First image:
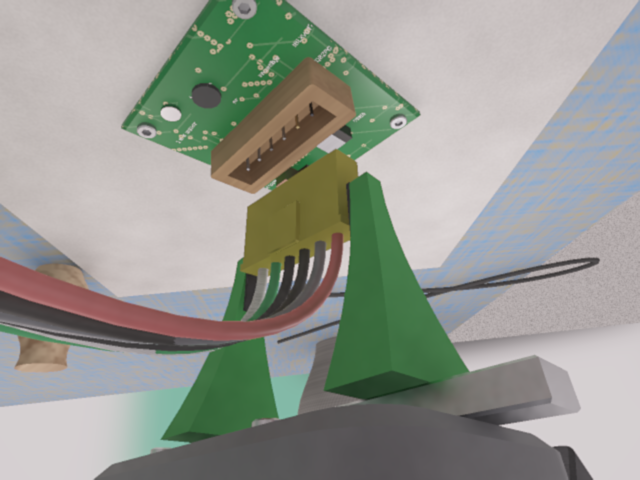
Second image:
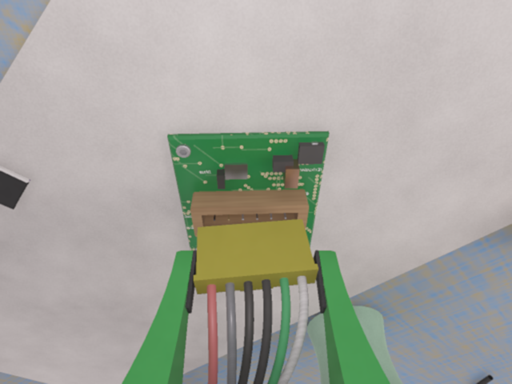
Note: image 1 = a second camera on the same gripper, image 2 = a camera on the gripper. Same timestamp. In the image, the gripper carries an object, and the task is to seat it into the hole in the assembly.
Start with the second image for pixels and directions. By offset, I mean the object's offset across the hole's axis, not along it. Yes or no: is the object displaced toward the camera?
Yes
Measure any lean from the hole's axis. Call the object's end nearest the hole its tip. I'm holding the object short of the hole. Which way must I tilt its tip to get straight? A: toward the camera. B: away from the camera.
B
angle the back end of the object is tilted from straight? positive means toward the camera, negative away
-3.9°
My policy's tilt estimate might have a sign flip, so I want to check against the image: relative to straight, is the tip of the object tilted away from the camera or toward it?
The tip is tilted toward the camera.
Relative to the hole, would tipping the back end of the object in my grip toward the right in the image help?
No
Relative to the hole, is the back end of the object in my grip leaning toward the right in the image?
Yes
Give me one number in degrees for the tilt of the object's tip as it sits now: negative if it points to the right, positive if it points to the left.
+3.9°
